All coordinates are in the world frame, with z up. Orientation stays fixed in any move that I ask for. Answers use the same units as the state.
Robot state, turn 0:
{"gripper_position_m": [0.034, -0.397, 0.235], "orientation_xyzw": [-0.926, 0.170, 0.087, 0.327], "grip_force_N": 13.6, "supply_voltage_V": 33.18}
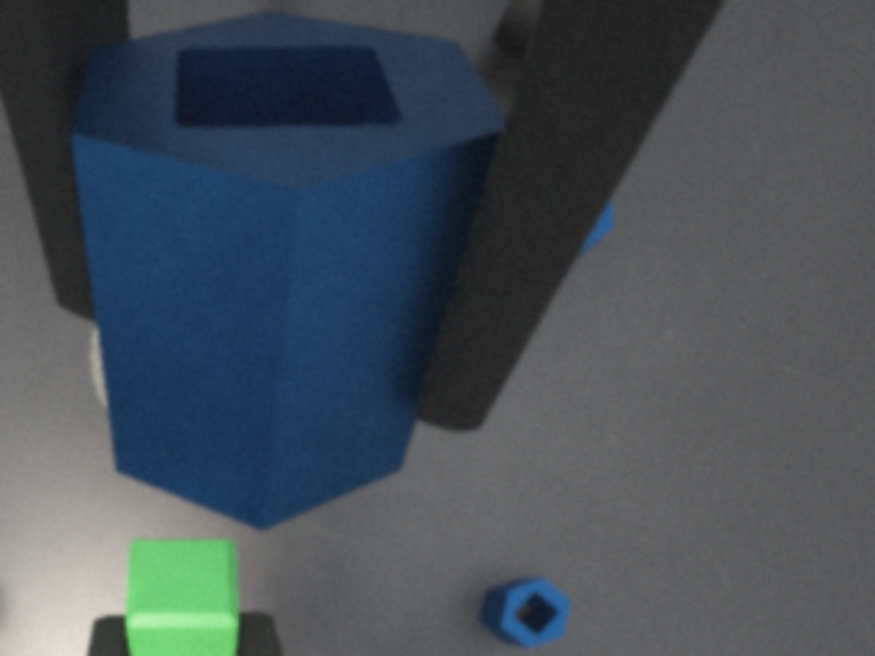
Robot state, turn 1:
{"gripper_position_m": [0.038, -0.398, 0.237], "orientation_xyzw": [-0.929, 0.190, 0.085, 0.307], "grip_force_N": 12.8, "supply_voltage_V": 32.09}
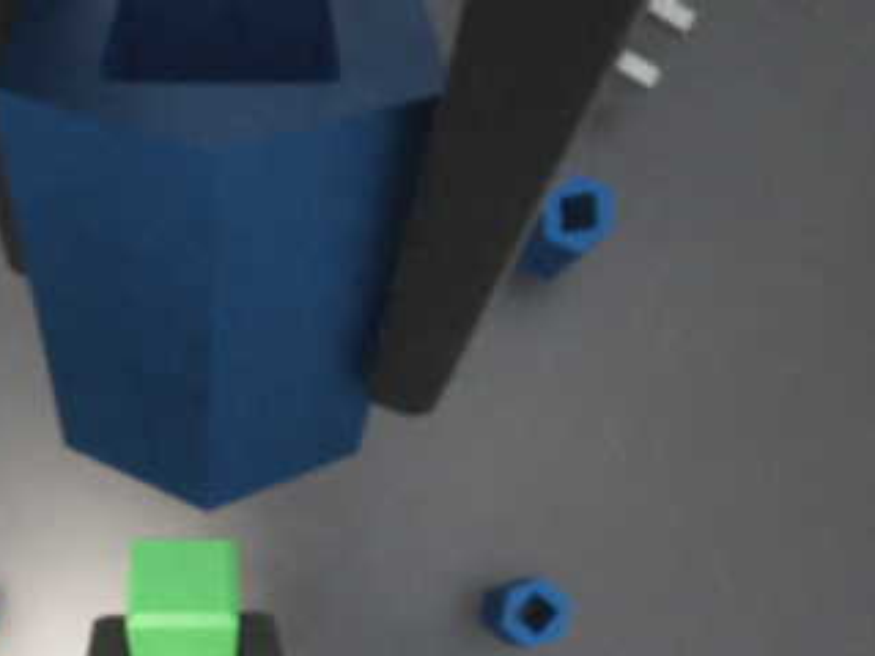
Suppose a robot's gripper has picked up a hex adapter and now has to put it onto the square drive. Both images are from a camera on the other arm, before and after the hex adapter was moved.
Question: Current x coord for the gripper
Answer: 0.038
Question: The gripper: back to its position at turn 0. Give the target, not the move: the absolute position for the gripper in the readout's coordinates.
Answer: [0.034, -0.397, 0.235]
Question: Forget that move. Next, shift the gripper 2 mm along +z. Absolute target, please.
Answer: [0.038, -0.398, 0.239]
